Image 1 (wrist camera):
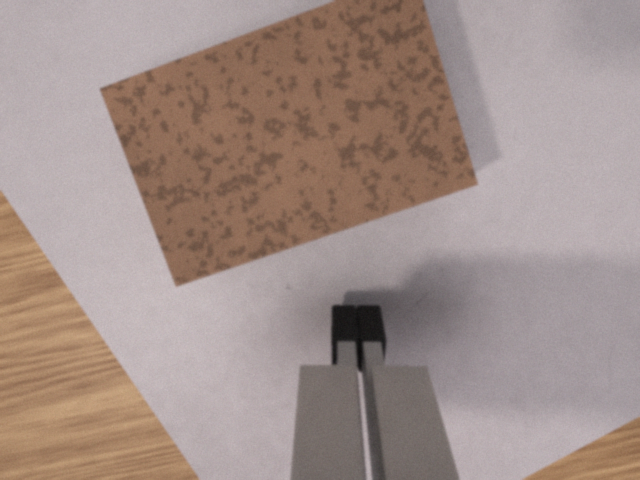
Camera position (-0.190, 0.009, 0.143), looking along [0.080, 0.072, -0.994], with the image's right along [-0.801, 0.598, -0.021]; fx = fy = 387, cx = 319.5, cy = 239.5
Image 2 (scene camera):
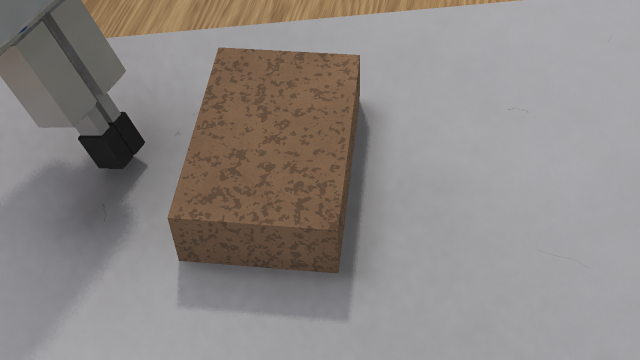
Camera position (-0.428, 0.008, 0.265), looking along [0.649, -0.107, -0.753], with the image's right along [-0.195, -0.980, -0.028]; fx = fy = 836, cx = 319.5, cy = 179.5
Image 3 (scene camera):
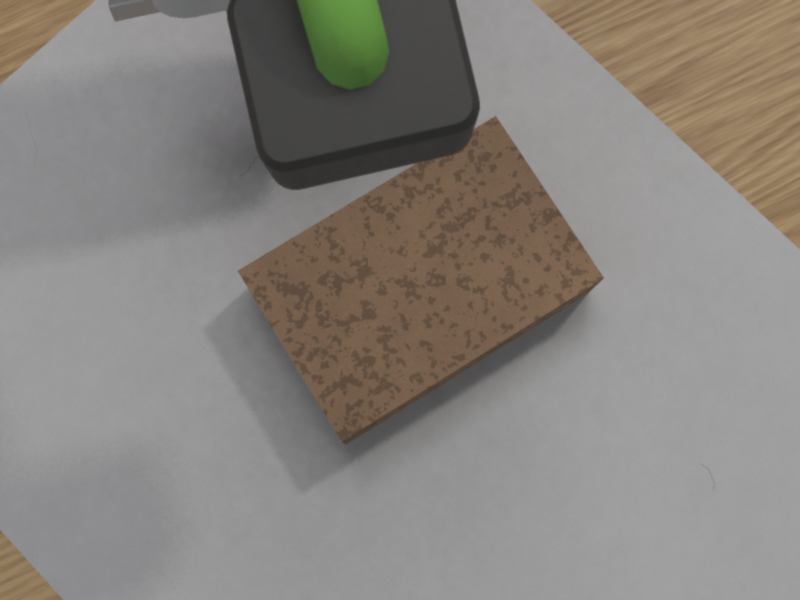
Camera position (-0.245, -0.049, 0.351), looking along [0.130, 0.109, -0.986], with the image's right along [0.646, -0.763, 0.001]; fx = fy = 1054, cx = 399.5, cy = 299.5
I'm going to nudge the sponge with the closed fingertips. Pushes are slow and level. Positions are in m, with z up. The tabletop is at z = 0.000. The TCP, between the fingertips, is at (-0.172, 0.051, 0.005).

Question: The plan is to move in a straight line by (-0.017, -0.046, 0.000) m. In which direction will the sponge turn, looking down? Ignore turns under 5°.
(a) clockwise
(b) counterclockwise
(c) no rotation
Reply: c
